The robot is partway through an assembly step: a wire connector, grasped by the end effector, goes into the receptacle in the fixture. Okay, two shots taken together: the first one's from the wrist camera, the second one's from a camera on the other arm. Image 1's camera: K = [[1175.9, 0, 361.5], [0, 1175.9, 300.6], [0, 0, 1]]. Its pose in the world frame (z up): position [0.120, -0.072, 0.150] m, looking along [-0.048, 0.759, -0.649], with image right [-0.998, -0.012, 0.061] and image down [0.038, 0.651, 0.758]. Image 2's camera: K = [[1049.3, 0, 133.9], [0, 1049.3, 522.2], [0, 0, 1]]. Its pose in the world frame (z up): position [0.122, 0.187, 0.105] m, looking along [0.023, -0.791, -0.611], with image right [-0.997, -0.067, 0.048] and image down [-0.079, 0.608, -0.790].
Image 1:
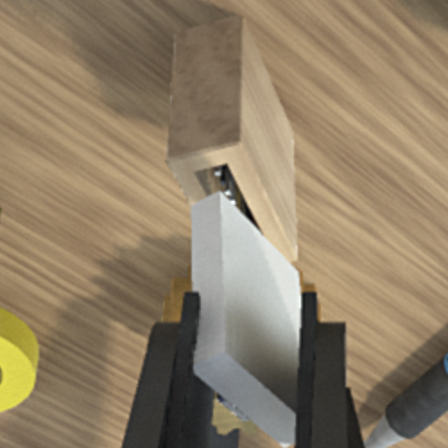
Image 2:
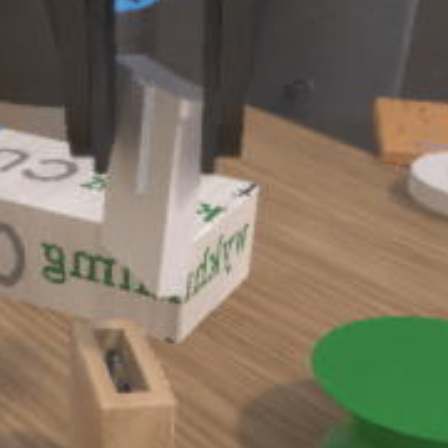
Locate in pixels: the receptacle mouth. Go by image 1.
(234, 214)
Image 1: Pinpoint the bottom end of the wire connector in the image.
(246, 238)
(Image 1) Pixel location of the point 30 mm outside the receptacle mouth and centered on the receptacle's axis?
(232, 381)
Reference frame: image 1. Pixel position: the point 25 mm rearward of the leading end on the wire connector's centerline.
(255, 387)
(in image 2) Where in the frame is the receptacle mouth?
(120, 359)
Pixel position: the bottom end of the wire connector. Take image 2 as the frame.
(141, 269)
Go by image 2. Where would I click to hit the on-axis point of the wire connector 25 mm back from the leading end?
(159, 93)
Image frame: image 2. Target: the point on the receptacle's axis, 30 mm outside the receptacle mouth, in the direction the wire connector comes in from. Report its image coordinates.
(129, 156)
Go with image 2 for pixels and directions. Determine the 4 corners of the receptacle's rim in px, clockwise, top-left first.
(91, 329), (122, 327), (151, 391), (117, 393)
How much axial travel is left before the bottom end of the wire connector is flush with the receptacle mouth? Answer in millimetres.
11.3 mm
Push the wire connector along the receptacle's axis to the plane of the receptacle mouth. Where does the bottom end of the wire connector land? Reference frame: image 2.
(137, 338)
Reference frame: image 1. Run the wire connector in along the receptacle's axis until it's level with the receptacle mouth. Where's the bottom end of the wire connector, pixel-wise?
(246, 179)
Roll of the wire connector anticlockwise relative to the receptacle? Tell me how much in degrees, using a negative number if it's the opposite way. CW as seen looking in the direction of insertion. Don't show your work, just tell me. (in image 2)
+14
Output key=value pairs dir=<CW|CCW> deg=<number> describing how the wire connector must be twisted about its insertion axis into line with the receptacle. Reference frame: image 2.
dir=CW deg=14
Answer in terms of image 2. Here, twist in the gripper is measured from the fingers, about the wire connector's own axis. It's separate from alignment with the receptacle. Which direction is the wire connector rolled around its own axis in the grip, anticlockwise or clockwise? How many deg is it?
Anticlockwise, 29 degrees
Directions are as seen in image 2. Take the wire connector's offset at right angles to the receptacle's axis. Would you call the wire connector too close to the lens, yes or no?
No
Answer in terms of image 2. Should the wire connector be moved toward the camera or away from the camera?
toward the camera
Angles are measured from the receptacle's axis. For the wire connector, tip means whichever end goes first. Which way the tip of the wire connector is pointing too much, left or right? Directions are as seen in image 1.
It points too much to the left.
